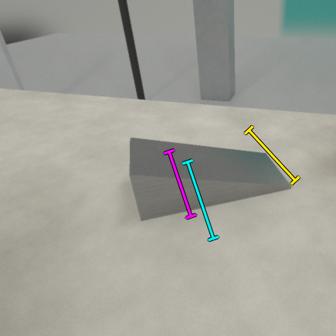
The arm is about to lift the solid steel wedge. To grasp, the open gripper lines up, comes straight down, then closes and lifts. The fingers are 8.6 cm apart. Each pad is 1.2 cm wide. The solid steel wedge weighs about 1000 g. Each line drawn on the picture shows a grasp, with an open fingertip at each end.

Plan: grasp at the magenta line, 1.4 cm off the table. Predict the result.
It's held firmly, and lifts cleanly.
